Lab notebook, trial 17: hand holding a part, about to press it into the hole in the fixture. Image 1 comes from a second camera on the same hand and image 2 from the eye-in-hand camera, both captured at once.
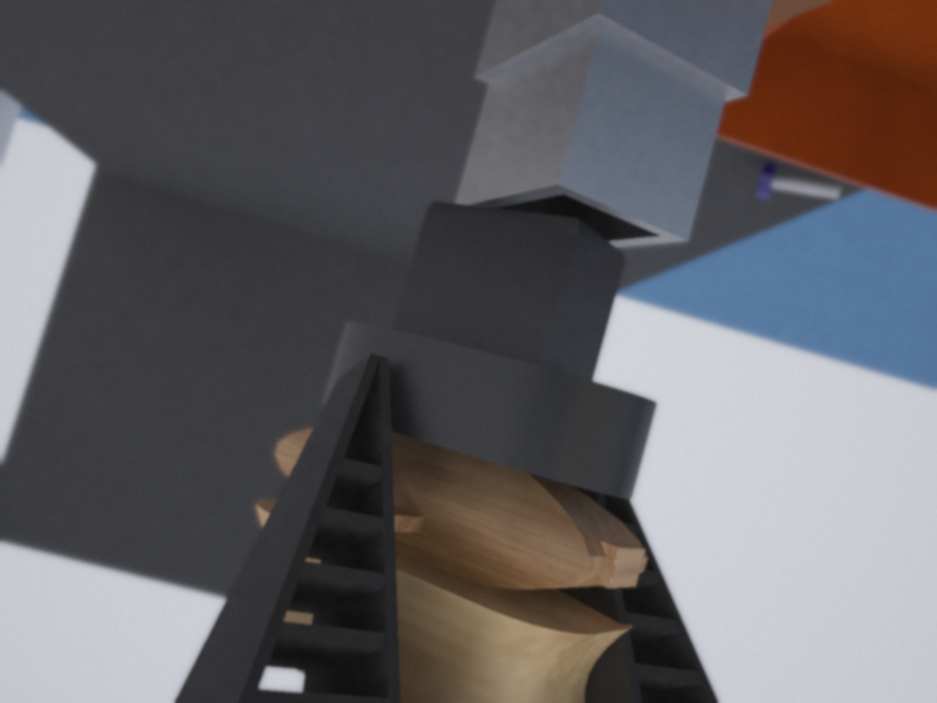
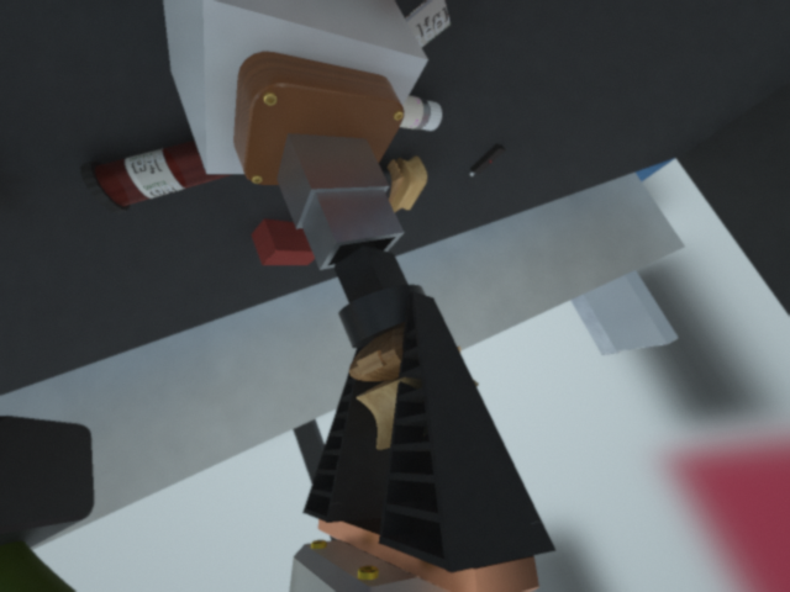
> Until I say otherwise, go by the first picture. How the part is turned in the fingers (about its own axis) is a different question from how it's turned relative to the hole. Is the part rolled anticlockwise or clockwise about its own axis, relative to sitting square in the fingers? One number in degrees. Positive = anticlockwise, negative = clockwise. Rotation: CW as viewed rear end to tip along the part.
-26

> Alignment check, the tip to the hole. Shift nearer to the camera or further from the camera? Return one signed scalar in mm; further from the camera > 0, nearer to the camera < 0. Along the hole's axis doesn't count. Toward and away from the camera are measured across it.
-0.3

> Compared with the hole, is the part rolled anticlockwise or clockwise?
Clockwise

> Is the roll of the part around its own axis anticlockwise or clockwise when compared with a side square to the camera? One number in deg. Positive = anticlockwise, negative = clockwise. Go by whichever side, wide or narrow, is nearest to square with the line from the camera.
33

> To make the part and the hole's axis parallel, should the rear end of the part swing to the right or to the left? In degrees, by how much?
0°
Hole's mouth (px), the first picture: (562, 223)
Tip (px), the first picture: (528, 226)
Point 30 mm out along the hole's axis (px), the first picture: (509, 416)
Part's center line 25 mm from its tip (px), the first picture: (483, 386)
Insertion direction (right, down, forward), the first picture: [0.27, -0.96, 0.07]
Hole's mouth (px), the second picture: (362, 251)
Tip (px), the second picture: (364, 258)
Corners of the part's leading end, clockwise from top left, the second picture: (334, 265), (363, 245), (392, 252), (366, 269)
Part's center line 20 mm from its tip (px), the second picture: (383, 299)
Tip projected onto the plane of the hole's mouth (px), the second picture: (363, 255)
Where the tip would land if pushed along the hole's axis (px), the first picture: (531, 215)
